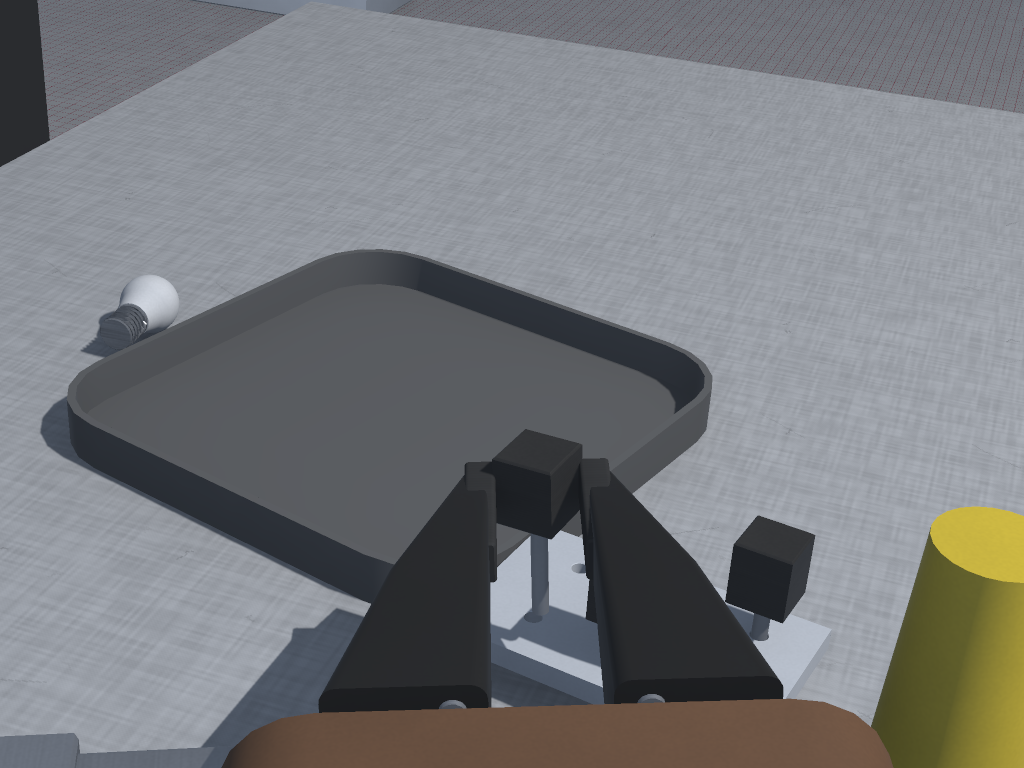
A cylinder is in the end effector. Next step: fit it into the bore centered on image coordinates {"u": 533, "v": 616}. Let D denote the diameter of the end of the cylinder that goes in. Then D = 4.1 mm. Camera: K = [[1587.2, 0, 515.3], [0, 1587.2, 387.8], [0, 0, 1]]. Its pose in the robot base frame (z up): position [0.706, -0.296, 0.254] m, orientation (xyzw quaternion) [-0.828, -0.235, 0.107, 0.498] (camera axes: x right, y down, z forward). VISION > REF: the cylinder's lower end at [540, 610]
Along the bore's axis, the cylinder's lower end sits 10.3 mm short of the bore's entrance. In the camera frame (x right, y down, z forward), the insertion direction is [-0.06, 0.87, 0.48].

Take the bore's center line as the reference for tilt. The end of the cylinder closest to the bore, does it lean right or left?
It leans right.
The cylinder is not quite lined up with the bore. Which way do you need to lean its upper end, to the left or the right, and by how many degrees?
To the right, 5°
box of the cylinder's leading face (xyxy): [532, 605, 549, 615]
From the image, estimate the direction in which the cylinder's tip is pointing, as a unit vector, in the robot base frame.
[0.07, 0.04, -1.00]
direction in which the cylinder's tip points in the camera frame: [0.02, 0.88, 0.48]
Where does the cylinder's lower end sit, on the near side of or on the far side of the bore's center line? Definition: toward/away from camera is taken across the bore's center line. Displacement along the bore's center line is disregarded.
near side
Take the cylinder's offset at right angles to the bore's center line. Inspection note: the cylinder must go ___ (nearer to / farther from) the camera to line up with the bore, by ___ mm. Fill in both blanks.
Farther from, 11 mm
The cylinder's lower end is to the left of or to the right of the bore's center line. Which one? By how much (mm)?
2 mm right
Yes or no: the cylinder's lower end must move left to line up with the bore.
yes
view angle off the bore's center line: 53°
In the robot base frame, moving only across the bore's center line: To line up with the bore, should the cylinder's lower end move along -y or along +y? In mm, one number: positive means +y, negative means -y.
9
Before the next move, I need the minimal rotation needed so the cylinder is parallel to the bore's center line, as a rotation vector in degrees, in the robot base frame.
[-2, 4, 0]
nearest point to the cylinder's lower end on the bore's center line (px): [535, 582]
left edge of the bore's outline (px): [524, 616]
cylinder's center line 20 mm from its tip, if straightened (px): [546, 540]
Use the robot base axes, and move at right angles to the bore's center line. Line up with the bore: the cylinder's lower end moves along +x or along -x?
-x
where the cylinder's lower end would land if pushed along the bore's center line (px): [537, 644]
